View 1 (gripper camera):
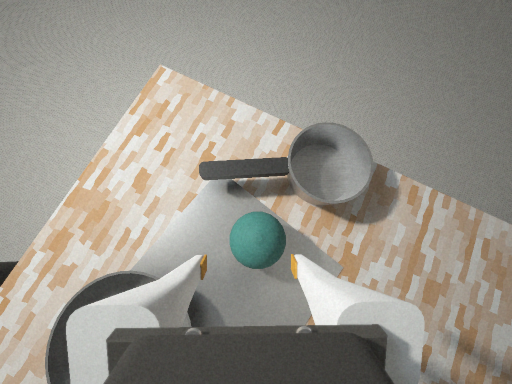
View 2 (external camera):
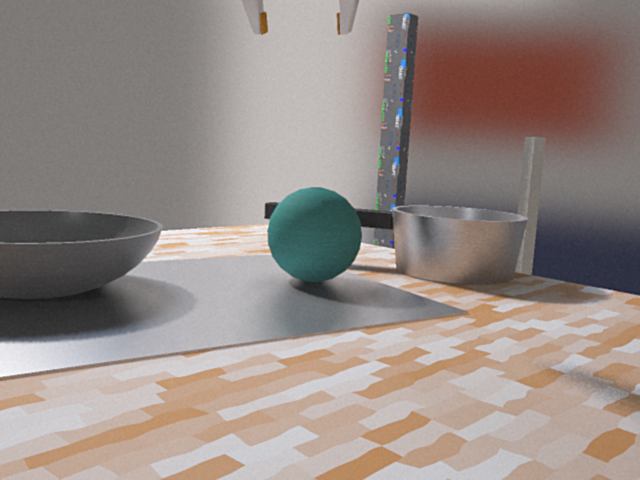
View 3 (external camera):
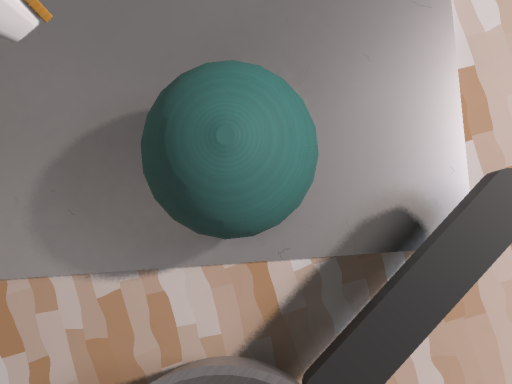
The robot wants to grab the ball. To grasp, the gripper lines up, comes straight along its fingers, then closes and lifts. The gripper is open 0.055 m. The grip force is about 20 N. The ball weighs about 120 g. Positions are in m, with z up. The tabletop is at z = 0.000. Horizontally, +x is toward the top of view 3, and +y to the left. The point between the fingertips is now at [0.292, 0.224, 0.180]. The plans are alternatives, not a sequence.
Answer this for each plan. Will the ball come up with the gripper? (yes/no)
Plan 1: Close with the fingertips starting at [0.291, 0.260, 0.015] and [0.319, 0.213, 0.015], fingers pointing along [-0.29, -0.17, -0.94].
no
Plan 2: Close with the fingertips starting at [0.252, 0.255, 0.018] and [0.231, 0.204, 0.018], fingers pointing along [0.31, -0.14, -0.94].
no
